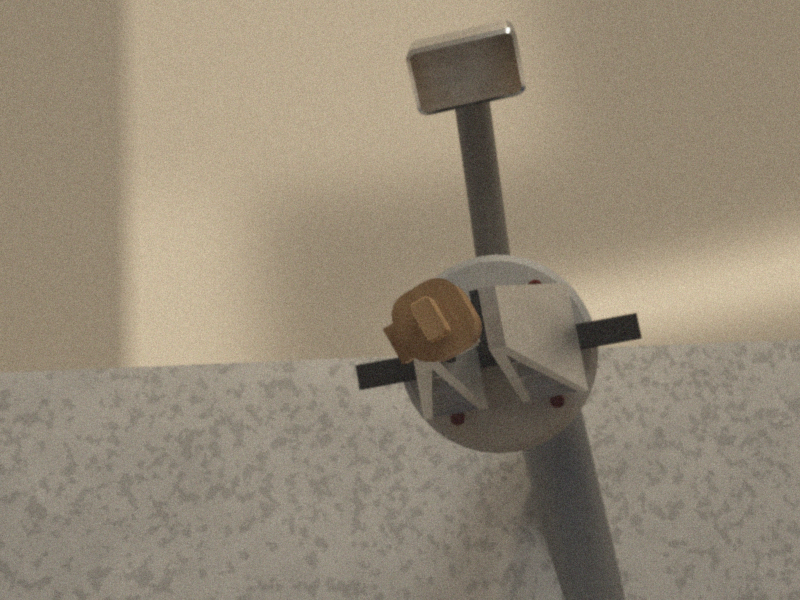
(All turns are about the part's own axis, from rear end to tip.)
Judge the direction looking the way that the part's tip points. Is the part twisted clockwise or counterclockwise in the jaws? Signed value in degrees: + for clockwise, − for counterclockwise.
19
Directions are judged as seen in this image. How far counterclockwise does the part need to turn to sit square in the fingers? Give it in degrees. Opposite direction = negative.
-19
